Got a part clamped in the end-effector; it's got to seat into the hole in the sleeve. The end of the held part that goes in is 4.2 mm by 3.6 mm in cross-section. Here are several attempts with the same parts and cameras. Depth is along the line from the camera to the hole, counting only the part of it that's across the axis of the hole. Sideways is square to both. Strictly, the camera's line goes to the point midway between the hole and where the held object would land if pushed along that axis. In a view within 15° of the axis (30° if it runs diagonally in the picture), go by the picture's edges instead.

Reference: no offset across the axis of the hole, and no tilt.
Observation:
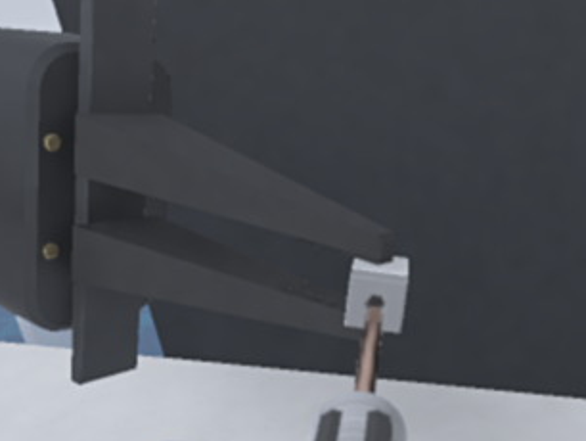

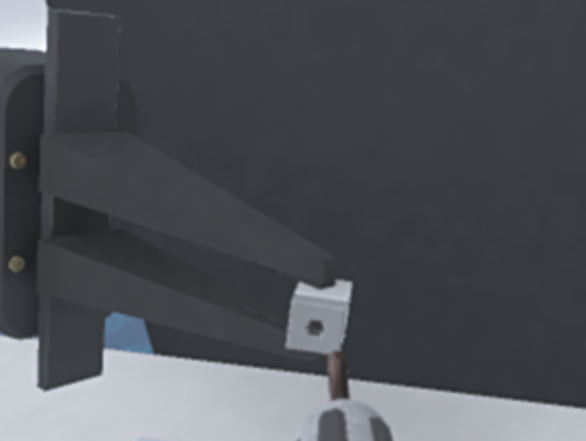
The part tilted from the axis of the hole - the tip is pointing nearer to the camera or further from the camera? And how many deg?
Further, 10.3 degrees

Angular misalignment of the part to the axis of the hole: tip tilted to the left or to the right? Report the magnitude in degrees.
Left, 3.7 degrees
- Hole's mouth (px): (315,328)
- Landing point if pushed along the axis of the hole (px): (341,333)

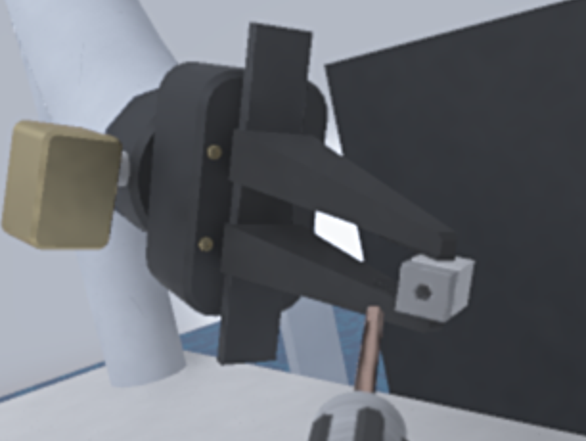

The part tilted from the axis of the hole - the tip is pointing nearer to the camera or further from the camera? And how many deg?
Further, 13.0 degrees

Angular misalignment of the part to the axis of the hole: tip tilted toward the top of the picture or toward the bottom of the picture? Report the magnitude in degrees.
Up, 14.9 degrees
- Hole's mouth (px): (422,293)
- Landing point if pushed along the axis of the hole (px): (412,291)

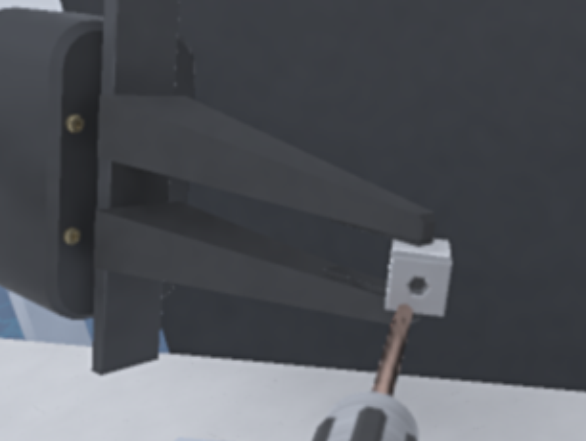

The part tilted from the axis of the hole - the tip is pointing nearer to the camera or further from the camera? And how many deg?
Nearer, 0.9 degrees

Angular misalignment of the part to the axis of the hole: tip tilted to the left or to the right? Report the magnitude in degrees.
Right, 4.6 degrees
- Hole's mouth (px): (418,287)
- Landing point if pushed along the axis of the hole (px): (404,310)

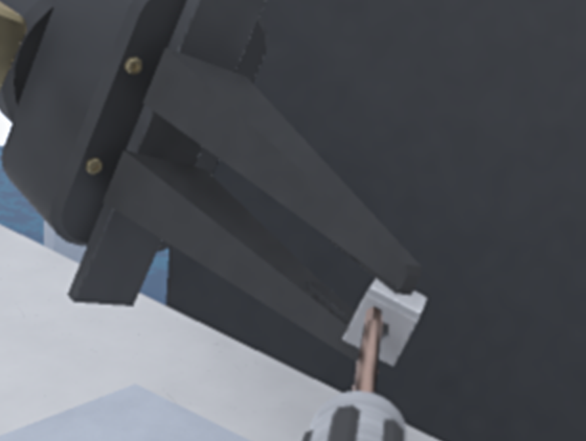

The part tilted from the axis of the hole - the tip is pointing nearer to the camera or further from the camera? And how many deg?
0.0 degrees

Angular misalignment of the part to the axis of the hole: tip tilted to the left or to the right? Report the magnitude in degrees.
Left, 7.3 degrees
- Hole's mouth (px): (379,330)
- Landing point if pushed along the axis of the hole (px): (376,311)

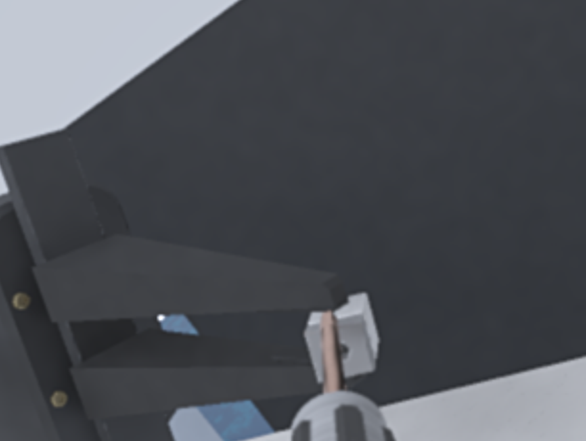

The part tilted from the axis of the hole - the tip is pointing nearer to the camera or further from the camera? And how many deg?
Further, 2.8 degrees

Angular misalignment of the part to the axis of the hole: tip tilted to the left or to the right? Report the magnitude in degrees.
Left, 6.6 degrees
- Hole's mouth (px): (339,352)
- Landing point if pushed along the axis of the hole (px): (328,318)

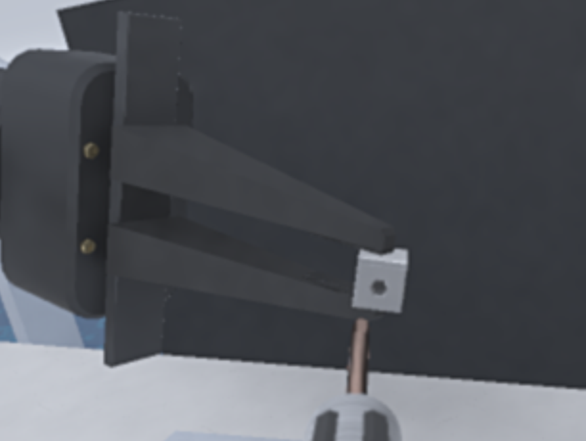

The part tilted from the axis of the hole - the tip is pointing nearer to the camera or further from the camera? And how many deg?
Further, 1.9 degrees

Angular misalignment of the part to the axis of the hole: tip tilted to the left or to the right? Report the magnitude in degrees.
Left, 1.3 degrees
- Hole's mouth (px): (379,288)
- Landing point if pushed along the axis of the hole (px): (368,278)

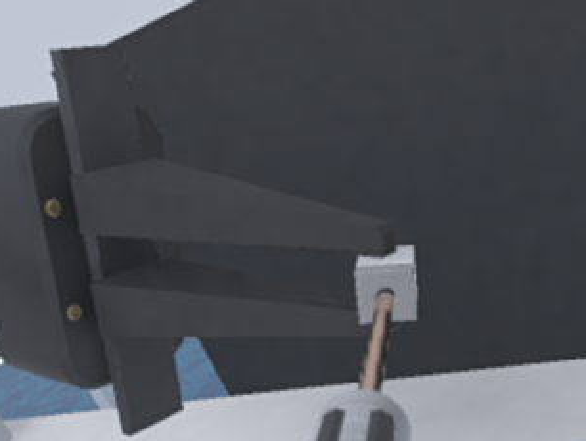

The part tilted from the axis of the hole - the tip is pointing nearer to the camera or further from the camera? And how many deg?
Nearer, 2.7 degrees

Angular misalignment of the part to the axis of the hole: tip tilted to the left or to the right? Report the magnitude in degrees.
Right, 1.5 degrees
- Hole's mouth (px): (386,296)
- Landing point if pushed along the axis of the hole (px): (386,292)
